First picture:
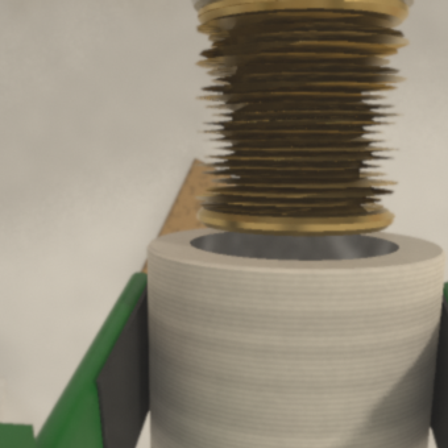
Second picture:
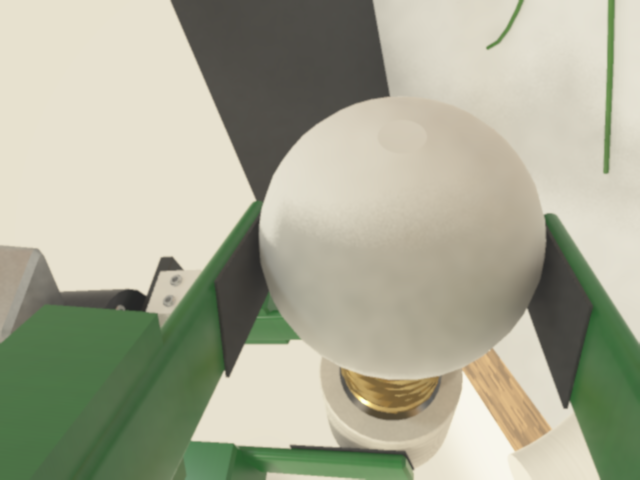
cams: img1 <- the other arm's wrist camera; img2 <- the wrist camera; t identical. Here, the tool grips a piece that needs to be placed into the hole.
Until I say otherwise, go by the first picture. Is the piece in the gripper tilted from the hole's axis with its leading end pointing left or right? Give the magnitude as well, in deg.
0°
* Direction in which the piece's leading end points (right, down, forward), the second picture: [0.09, 0.59, 0.80]

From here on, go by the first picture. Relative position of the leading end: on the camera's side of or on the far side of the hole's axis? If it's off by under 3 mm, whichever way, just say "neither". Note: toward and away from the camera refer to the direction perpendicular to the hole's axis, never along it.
neither
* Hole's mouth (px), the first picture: x=292, y=242
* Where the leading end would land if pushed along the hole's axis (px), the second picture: x=389, y=369
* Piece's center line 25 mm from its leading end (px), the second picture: x=392, y=320
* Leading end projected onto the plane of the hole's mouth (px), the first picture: x=292, y=242
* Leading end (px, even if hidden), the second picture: x=390, y=366
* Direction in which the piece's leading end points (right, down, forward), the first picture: [0.00, 0.97, 0.25]
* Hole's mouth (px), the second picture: x=389, y=369
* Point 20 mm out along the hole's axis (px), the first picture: x=298, y=81
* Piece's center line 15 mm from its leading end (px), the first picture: x=297, y=102
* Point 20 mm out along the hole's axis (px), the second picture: x=391, y=335
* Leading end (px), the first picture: x=293, y=223

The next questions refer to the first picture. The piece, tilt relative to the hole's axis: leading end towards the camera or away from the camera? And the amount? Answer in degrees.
0°

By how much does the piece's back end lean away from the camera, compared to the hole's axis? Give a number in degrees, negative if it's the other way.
0
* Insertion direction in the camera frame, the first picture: [0.00, 0.97, 0.25]
